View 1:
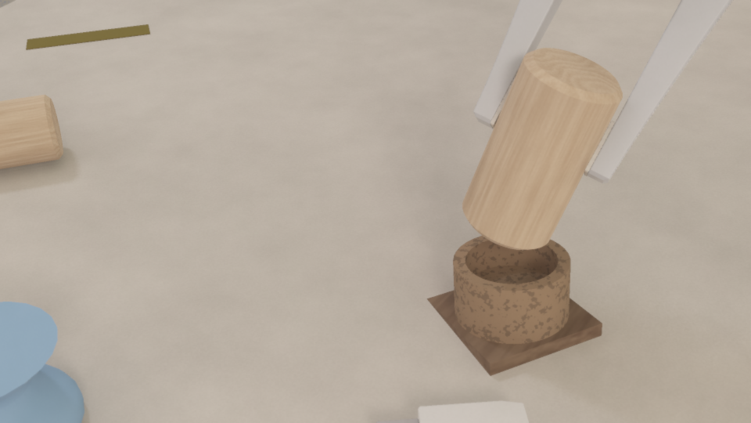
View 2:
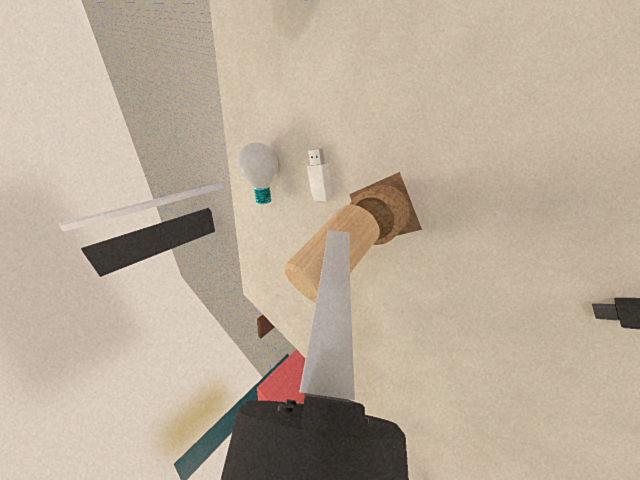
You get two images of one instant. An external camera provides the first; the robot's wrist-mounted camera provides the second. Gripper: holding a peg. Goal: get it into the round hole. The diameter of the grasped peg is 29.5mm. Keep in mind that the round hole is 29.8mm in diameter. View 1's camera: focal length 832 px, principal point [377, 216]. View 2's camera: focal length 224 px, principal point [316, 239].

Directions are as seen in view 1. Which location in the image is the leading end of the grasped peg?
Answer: [504, 223]
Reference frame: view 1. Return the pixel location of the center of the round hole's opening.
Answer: [511, 259]
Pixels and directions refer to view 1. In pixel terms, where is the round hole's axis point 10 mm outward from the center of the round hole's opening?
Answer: [511, 232]
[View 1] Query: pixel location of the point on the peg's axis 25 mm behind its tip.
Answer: [534, 158]
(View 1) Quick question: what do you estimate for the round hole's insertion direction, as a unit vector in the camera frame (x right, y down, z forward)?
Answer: [0.07, 0.89, 0.46]
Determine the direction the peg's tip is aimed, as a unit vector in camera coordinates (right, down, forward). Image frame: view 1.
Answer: [-0.28, 0.78, 0.55]
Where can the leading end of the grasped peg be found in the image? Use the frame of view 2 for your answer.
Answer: [359, 222]
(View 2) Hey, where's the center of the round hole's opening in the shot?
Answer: [371, 219]
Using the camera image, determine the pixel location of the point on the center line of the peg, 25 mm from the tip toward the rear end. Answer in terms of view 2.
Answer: [336, 248]
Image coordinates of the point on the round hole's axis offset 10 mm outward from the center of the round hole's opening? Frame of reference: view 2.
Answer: [365, 224]
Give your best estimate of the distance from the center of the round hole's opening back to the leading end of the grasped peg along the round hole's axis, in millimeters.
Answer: 14.3 mm
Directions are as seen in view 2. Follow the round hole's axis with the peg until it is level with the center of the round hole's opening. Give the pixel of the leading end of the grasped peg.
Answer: [369, 215]
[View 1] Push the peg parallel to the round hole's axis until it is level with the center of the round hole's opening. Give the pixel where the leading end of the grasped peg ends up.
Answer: [504, 262]
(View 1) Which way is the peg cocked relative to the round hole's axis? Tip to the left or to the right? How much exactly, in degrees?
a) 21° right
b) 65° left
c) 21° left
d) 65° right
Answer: c
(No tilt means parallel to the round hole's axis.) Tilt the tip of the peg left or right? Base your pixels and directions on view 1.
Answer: Right
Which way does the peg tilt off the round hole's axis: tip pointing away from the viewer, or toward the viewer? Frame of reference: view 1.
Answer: away
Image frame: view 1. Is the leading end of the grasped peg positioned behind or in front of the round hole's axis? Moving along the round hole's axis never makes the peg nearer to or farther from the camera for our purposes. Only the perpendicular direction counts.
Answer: in front
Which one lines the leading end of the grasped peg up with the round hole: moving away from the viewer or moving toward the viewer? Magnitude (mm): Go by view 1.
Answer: away, 2.2 mm
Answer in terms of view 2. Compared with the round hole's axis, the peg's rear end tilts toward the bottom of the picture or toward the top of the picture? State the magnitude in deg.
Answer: down, 21°
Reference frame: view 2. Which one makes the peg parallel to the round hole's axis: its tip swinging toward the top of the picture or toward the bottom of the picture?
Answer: down
